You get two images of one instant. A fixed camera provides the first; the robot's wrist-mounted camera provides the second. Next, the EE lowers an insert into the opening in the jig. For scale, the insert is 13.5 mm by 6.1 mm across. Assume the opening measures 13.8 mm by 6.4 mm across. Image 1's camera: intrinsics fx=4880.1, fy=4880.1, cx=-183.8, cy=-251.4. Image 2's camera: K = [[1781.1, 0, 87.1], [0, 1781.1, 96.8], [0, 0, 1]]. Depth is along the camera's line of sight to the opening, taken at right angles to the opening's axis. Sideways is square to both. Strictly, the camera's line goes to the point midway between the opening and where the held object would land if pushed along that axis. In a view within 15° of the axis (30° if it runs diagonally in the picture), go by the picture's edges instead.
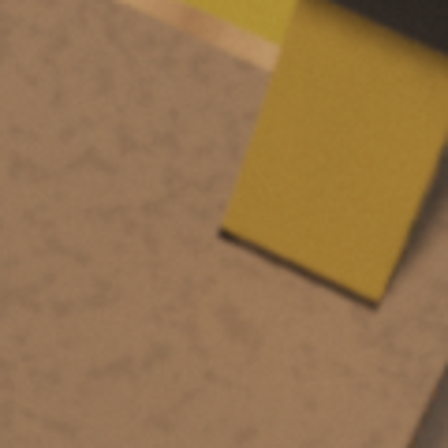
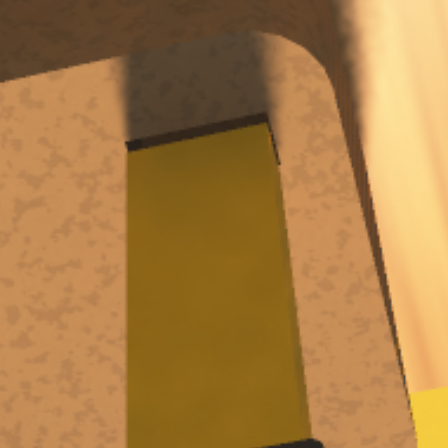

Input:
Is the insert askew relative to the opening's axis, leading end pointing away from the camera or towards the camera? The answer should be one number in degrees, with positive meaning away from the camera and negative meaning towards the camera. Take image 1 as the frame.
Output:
0
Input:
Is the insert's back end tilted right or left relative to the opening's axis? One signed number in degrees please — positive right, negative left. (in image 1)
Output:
0
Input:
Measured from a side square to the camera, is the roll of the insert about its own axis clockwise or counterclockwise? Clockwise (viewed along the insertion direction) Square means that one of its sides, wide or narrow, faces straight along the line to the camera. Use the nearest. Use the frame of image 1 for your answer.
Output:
Clockwise
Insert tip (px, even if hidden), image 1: (314, 236)
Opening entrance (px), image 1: (311, 243)
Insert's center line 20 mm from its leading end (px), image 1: (358, 114)
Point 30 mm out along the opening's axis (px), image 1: (378, 56)
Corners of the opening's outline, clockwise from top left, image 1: (248, 173), (407, 249), (376, 313), (215, 236)
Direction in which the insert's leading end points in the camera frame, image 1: [-0.08, 0.54, 0.84]
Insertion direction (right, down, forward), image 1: [-0.08, 0.54, 0.84]
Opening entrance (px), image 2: (203, 153)
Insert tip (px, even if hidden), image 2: (203, 159)
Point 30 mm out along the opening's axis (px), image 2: (214, 366)
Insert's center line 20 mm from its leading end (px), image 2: (211, 295)
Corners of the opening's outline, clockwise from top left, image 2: (124, 141), (266, 111), (280, 165), (141, 194)
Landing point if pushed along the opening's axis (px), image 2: (203, 153)
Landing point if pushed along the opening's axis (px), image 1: (312, 243)
